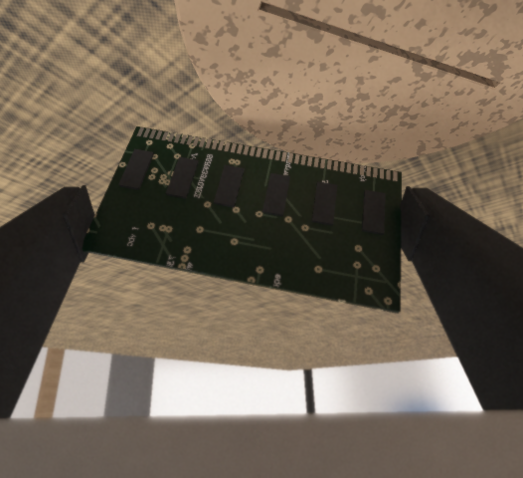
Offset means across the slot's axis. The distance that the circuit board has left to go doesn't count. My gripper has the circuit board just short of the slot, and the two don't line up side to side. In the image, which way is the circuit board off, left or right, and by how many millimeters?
Left, 41.4 mm
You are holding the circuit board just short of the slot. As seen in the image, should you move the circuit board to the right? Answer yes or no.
Yes
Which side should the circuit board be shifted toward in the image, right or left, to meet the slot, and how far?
Right, 41.4 mm
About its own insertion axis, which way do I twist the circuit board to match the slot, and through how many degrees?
Clockwise, through 17.6 degrees.
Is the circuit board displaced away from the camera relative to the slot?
Yes
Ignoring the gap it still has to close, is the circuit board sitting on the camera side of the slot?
No
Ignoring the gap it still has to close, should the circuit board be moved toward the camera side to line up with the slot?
Yes
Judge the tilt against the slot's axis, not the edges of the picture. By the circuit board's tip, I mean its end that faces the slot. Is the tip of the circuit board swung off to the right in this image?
Yes.
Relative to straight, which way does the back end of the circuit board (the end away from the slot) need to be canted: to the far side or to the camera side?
Far side
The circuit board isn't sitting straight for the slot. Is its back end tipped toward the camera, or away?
Toward
